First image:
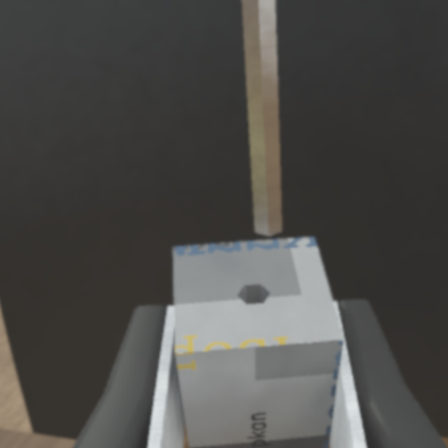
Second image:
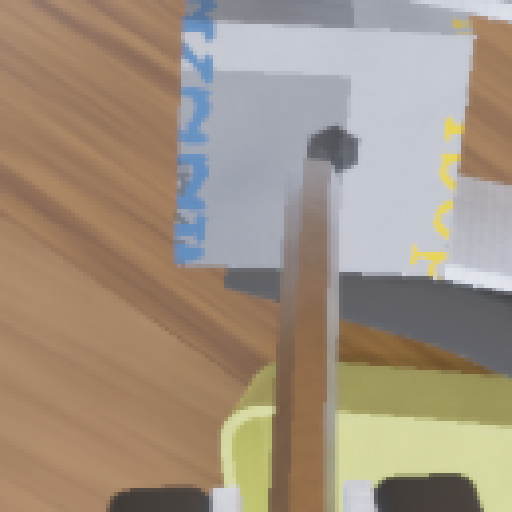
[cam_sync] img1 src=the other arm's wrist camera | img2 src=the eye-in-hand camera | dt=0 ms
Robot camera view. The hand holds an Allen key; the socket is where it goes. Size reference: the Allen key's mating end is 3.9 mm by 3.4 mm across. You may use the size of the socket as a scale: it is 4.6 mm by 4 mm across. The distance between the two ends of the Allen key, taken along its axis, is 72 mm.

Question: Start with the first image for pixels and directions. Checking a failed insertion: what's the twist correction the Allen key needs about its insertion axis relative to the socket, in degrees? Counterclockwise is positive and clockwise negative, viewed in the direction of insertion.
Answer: -23.9°

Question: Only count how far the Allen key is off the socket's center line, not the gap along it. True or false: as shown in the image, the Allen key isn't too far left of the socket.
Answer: True

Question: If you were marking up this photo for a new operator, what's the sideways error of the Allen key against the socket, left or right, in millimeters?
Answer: Right, 2 mm

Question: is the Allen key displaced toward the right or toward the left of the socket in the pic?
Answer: toward the right

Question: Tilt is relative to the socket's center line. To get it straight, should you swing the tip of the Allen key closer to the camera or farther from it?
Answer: farther

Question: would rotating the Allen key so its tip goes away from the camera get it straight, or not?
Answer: yes

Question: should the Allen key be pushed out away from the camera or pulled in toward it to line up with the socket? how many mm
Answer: pulled in toward the camera, 2 mm

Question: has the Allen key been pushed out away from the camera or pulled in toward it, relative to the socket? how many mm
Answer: pushed out away from the camera, 2 mm

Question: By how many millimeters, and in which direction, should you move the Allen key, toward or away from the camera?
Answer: 2 mm toward the camera

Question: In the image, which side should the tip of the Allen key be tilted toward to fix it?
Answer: Left
